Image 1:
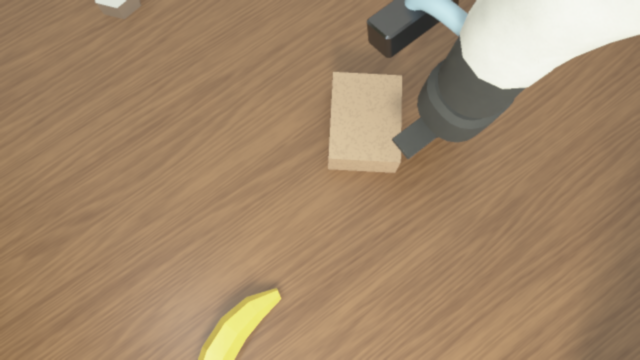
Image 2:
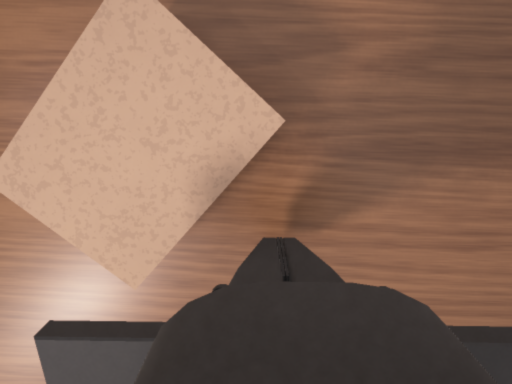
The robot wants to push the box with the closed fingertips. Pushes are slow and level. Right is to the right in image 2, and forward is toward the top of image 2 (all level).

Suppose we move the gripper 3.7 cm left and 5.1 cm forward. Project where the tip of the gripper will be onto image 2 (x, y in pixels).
(188, 132)

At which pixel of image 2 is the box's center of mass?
(150, 147)

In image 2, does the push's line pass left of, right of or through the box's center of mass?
Right of it

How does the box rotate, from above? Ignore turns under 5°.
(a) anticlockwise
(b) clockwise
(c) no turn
a

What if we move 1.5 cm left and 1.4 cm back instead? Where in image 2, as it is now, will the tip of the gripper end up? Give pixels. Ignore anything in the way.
(244, 278)

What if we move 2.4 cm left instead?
(224, 250)
